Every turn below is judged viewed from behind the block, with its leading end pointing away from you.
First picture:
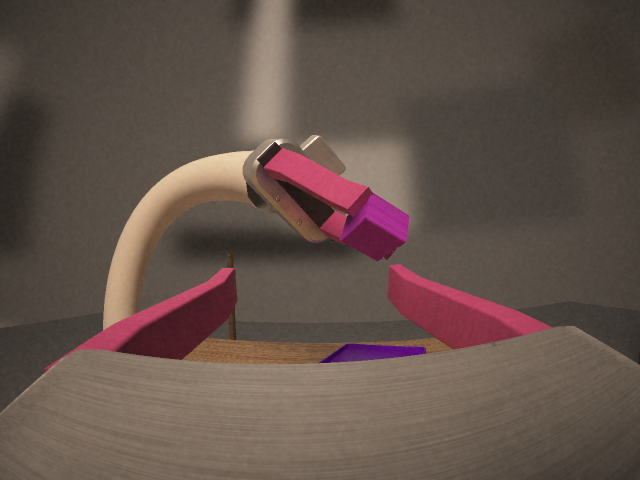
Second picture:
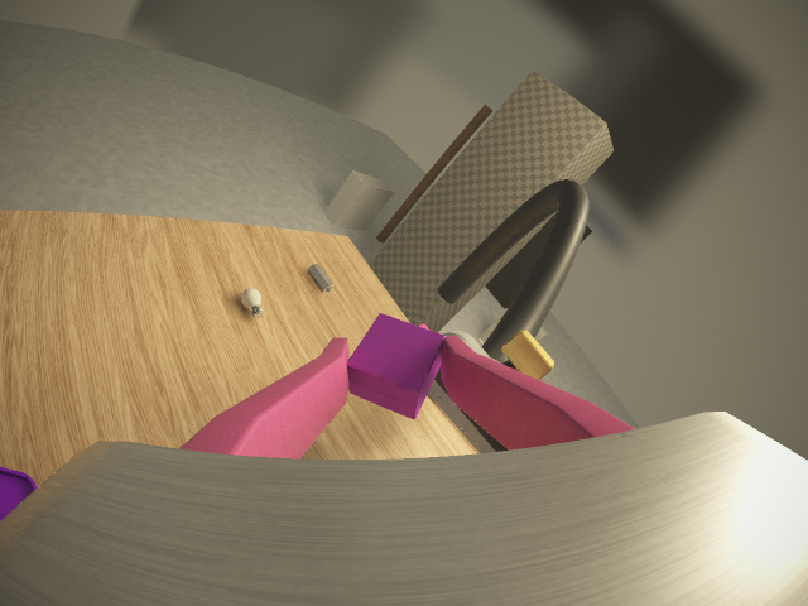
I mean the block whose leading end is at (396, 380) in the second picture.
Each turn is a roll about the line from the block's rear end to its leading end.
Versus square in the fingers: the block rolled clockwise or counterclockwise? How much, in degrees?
Clockwise, 27 degrees
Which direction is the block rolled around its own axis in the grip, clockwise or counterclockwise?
Clockwise
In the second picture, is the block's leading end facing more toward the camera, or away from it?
Away
